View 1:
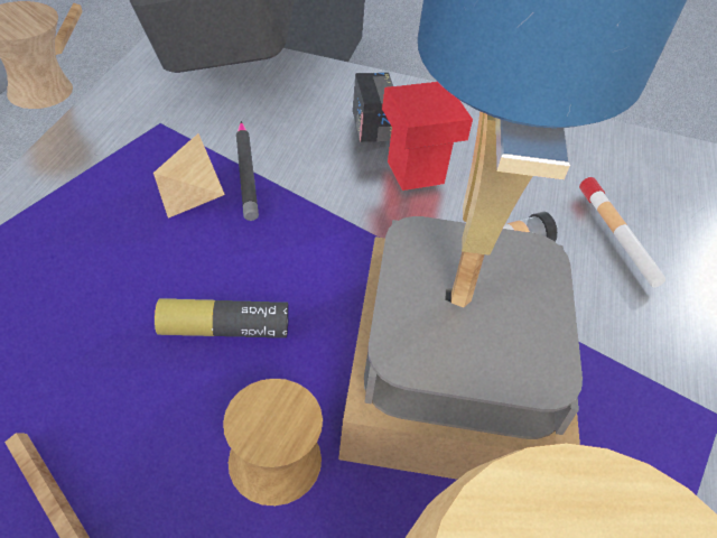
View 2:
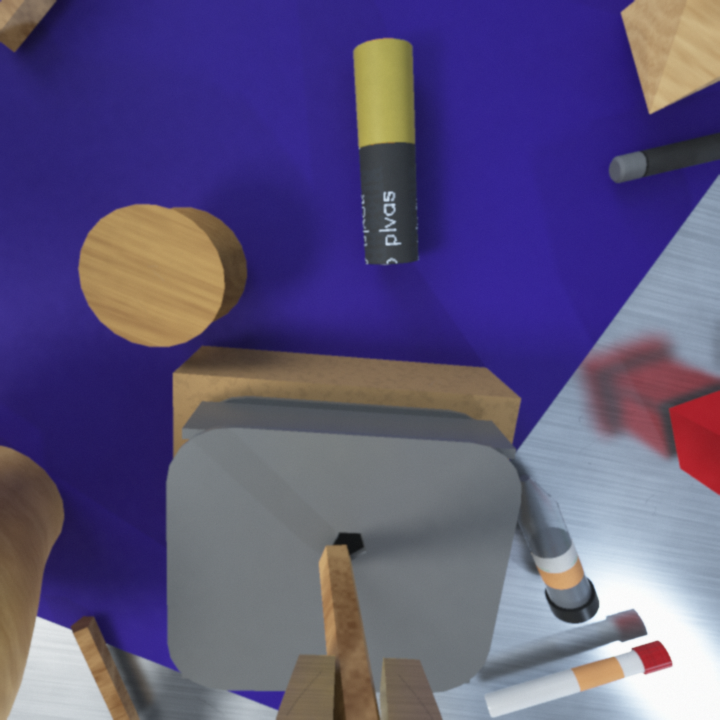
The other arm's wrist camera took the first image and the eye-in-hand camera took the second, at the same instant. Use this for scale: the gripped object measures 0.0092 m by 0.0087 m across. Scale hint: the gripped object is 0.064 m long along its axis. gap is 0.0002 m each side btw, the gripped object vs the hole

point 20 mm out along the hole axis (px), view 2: x=352, y=598
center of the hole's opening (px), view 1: x=455, y=295
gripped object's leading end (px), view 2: x=335, y=557
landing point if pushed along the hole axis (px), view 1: x=459, y=303
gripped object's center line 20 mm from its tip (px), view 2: x=343, y=612
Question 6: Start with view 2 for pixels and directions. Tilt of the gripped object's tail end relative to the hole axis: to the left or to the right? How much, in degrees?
4.4 degrees right
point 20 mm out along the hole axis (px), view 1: x=463, y=265
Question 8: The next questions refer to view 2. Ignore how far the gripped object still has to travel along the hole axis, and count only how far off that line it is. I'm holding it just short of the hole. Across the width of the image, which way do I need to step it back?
To the right.
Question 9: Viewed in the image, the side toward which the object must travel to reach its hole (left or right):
Right
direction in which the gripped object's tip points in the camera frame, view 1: [-0.08, 0.72, 0.69]
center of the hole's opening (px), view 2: x=349, y=546
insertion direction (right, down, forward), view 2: [-0.07, -0.27, 0.96]
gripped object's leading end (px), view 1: x=460, y=299
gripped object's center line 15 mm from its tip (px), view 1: x=466, y=274
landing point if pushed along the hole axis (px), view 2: x=335, y=551
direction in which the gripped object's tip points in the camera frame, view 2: [-0.14, -0.27, 0.95]
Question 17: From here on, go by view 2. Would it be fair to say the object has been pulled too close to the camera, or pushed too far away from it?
pushed
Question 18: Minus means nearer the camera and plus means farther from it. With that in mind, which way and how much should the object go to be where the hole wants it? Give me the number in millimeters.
-1.5 mm
